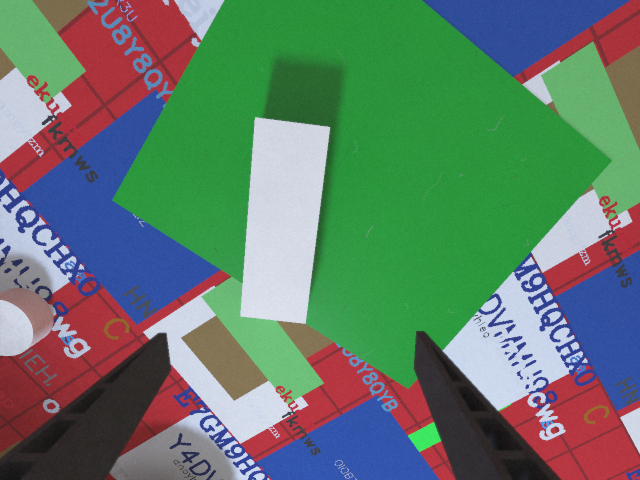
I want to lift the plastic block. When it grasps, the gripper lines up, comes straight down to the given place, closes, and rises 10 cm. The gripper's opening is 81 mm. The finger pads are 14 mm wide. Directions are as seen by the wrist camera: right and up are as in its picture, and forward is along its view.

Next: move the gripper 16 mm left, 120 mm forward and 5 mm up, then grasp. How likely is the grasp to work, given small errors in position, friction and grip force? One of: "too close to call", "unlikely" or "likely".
unlikely

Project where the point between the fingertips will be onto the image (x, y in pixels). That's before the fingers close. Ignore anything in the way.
(281, 288)

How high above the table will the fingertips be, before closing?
35 mm

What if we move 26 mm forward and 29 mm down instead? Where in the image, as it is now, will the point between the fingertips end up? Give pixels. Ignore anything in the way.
(296, 402)

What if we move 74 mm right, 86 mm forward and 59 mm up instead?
(434, 200)

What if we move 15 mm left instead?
(245, 350)

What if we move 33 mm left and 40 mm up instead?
(192, 229)

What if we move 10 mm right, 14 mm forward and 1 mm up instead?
(321, 334)

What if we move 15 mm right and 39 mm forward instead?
(332, 323)

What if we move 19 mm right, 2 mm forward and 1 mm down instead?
(347, 352)
